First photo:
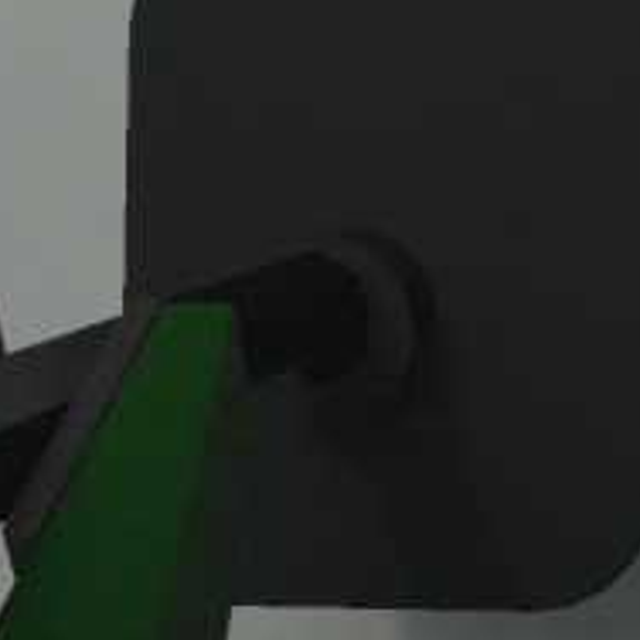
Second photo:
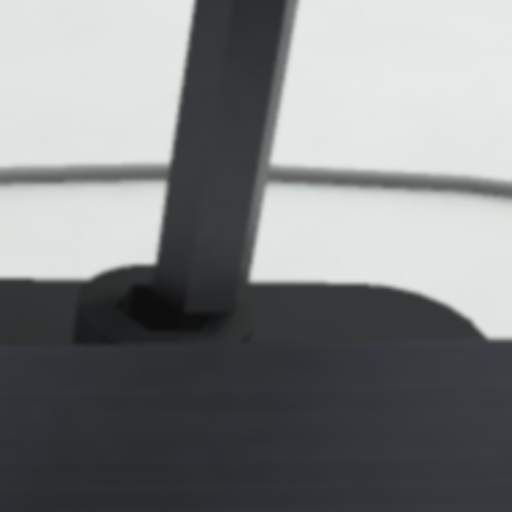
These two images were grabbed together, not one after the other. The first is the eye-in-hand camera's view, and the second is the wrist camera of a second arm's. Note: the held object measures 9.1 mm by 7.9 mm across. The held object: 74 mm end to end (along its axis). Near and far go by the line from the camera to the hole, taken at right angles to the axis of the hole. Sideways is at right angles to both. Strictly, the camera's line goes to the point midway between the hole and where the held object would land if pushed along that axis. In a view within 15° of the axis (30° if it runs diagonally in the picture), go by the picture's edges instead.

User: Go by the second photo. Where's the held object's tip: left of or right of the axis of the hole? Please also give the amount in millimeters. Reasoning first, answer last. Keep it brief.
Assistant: Leading end at [199, 295], hole at [166, 307]
Gap along the axis ≈ 1.3 mm
Pushed straight in, it lands at [197, 308]
Its miss has a component of 31.0 px right
Scale that way ≈ 10.87 px/mm
Offset = 31.0 / 10.87 = 2.9 mm
Final answer: Right, 2.9 mm

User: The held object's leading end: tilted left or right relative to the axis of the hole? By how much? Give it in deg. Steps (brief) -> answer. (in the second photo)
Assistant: Leading end at [199, 295]
20 mm back along its center line: [231, 94]
If it were straight, that would be at [229, 95]
The difference has a component of 1.9 px right
At about 11.6 px/mm, that's 1.9 / 11.6 = 0.2 mm
Its tail end leans asin(0.2 / 20) = 1° that way, so its leading end points left
Final answer: Left, 1°

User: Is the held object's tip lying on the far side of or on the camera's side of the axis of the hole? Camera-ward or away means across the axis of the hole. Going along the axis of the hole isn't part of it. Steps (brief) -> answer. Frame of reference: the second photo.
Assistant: The second photo: leading end at [199, 295], hole at [166, 307]
The first photo: leading end at [317, 300], hole at [320, 332]
Let g be the gap along the axis, d the offset away from the second photo's camera, and s the offset to the right in the second photo
s ≈ 2.9 mm
In the second photo it looks 1.5 mm out along the axis: 0.87 g + 0.5 d - 0.01 s = 1.5
In the first photo it looks -2.5 mm across the axis (down is positive): -0.7 d - 0.72 s = -2.5
Solving: g = 1.4 mm, d = 0.6 mm
Final answer: Far side

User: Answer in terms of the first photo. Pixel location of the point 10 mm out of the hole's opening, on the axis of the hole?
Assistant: [284, 351]

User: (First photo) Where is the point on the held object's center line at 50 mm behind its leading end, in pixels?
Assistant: [55, 416]

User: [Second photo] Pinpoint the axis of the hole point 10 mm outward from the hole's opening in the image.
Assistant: [179, 210]

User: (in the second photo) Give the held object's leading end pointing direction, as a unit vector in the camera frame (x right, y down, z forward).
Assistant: [-0.15, 0.88, 0.45]

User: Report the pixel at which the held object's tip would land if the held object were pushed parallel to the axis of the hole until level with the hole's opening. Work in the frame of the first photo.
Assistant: [321, 298]

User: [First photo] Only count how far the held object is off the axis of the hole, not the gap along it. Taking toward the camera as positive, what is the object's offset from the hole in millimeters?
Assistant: 1.4 mm

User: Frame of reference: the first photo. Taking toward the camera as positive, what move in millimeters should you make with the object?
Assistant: -1.4 mm
